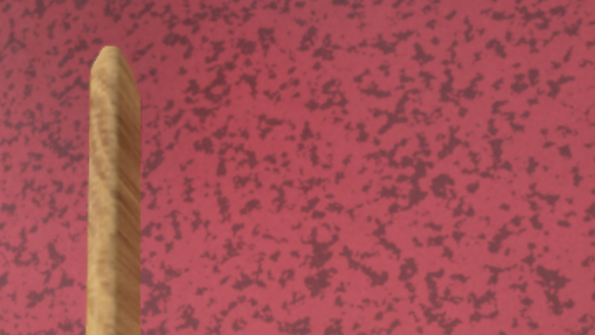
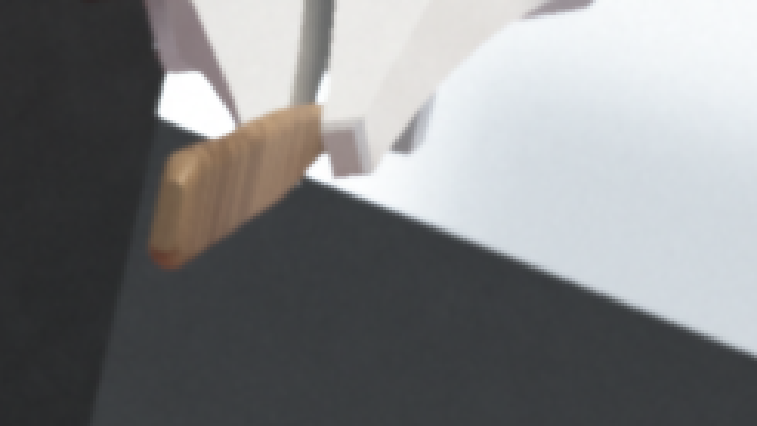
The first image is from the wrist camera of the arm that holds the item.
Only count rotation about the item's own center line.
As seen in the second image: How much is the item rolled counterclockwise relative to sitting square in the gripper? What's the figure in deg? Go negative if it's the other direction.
-20
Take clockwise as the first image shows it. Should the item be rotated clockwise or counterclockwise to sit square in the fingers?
clockwise
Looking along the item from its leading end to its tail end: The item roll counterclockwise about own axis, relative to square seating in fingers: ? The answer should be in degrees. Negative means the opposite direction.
-20
